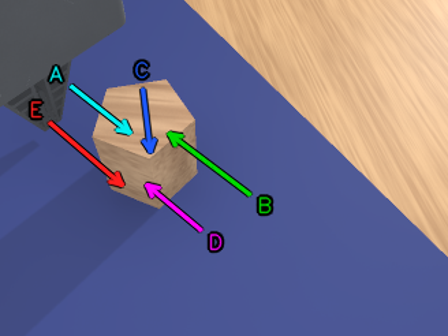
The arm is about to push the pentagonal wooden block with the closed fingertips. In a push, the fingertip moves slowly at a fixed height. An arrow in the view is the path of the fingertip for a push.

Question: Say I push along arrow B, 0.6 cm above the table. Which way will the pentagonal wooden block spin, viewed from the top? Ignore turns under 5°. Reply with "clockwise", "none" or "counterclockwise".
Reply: counterclockwise
